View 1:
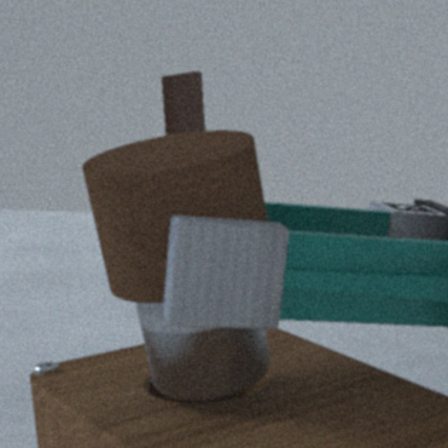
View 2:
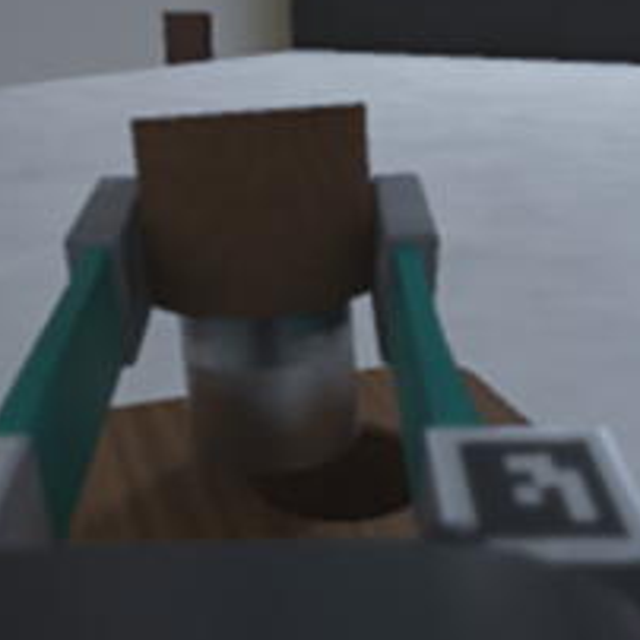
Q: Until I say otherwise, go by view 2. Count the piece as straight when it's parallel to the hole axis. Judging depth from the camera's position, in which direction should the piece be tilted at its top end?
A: Toward the camera's position
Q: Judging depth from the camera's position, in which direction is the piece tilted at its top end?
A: Away from the camera's position
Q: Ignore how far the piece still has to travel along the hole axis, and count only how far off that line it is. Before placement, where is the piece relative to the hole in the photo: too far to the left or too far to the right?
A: It's too far to the left.
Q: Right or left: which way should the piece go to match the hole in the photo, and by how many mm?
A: Right, 10 mm
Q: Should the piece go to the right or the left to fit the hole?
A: It should go to the right.
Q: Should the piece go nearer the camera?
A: Yes
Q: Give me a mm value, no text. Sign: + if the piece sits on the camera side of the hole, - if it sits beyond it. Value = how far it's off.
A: -1
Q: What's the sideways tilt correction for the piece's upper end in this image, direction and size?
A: Right, 4°
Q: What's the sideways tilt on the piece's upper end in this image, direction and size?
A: Left, 4°
